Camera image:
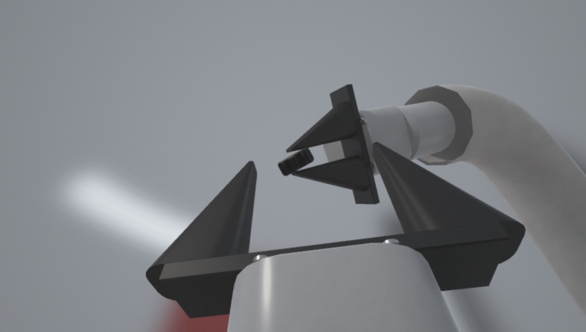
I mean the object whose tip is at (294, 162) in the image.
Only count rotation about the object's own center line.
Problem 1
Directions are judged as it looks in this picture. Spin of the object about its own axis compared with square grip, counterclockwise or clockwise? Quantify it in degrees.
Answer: 15.3° counterclockwise
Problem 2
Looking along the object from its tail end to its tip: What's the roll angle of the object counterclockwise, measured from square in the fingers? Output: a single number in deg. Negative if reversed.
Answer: -15.3
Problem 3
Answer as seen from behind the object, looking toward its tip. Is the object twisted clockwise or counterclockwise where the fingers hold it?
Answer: Clockwise
